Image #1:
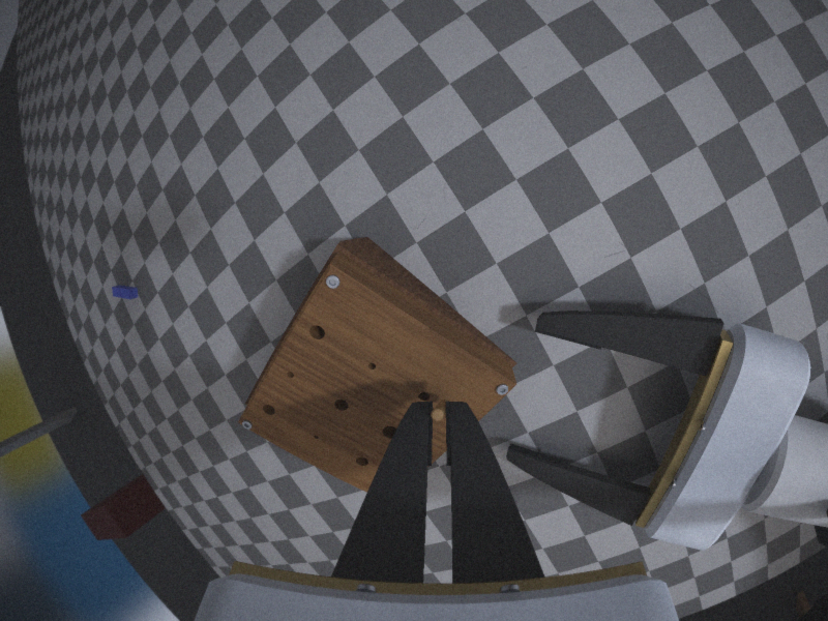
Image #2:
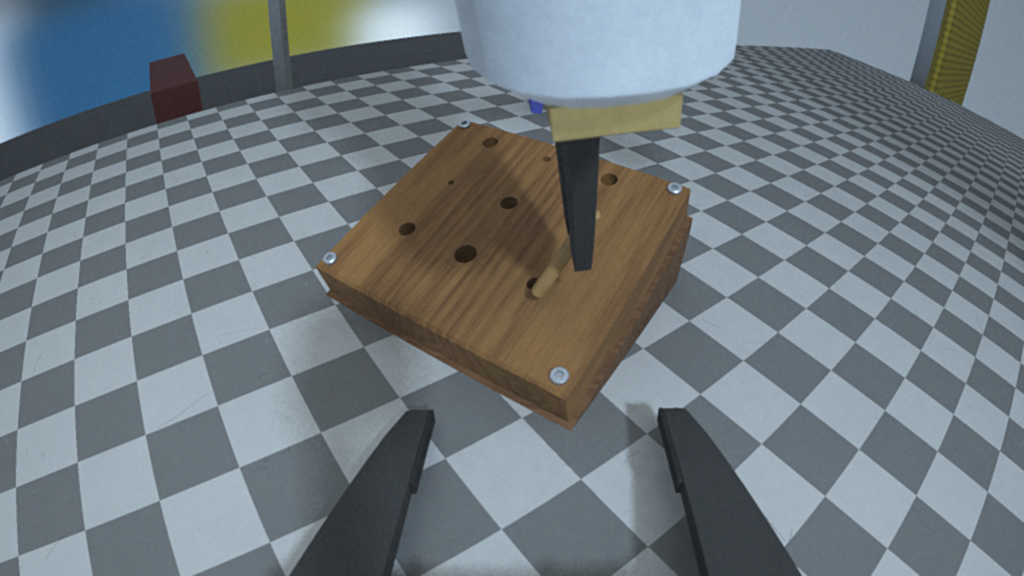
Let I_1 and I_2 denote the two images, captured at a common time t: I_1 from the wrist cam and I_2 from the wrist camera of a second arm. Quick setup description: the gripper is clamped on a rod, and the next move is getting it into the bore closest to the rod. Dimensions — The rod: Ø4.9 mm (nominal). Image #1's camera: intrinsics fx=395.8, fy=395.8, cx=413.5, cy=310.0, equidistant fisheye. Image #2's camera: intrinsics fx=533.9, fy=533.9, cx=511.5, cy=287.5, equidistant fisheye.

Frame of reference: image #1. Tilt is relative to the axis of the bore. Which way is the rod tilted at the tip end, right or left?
Right
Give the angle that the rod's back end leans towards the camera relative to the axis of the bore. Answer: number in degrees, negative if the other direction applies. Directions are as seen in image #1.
32.6
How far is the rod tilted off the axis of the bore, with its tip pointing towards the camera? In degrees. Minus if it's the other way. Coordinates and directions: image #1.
-32.6
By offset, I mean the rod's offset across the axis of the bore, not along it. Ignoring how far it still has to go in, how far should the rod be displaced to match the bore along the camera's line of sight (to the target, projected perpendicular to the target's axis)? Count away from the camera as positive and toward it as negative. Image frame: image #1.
+1.3 mm
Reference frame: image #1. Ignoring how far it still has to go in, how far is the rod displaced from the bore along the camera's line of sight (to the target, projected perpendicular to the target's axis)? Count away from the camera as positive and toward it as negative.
-1.3 mm
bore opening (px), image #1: [424, 397]
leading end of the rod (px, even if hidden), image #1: [444, 404]
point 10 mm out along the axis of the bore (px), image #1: [423, 409]
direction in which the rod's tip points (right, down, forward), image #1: [0.15, 0.12, 0.98]
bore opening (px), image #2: [533, 283]
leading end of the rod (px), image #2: [537, 293]
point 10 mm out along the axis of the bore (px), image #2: [530, 265]
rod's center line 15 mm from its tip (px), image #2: [558, 263]
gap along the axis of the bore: 7.2 mm
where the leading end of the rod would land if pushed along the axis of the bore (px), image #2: [539, 305]
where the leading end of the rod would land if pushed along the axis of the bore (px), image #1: [444, 395]
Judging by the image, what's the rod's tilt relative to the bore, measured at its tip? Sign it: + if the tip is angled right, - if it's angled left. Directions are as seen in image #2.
-32.7°
